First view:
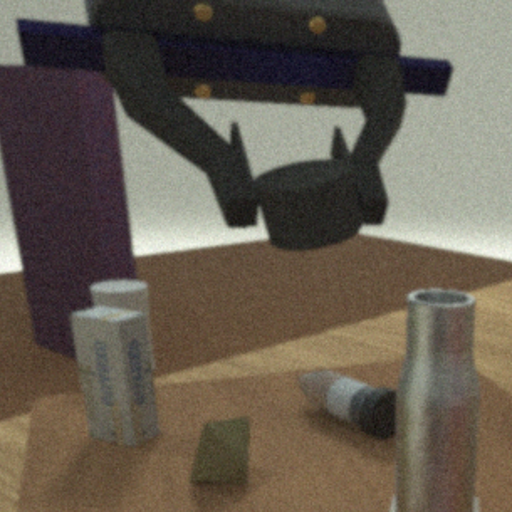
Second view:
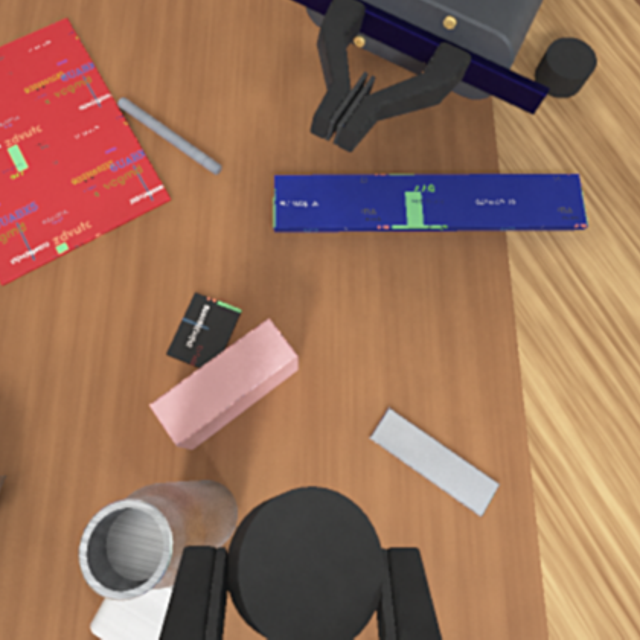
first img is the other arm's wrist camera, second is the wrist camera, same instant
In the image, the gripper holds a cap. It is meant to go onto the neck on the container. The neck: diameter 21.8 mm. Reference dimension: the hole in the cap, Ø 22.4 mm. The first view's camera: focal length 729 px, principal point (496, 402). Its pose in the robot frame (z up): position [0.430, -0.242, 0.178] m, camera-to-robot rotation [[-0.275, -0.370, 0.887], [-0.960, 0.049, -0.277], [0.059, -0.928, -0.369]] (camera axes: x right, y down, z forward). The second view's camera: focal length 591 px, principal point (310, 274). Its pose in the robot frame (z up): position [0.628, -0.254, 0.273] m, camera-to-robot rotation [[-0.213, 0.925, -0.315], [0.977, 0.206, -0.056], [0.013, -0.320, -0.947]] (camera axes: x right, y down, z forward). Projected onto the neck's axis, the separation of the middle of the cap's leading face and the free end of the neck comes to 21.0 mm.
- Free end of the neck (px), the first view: (441, 297)
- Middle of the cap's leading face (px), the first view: (316, 232)
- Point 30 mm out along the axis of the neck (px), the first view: (444, 200)
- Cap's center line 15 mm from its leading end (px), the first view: (303, 180)
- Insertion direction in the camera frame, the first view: [-0.06, 0.93, 0.37]
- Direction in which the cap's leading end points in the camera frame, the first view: [0.10, 0.82, 0.56]
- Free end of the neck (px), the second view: (125, 548)
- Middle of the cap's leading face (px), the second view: (291, 564)
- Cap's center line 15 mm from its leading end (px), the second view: (311, 565)
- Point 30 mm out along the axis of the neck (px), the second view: (78, 568)
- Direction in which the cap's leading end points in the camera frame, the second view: [-0.26, 0.42, 0.87]
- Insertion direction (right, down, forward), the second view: [-0.01, 0.32, 0.95]
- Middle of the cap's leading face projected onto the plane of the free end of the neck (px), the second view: (293, 551)
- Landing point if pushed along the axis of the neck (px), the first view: (319, 305)

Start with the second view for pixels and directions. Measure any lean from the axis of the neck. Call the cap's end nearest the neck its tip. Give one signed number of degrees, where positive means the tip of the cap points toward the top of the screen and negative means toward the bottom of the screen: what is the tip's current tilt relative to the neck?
-7

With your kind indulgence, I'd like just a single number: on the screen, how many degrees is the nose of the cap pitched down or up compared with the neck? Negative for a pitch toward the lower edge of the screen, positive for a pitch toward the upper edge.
-7°

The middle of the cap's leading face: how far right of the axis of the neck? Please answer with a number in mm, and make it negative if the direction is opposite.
39

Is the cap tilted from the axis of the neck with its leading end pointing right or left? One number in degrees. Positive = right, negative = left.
-14

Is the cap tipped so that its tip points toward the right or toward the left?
Its tip points toward the left.

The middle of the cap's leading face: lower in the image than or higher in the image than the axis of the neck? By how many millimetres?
Lower, 1 mm

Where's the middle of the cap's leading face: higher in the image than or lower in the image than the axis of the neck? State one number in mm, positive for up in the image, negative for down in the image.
-1
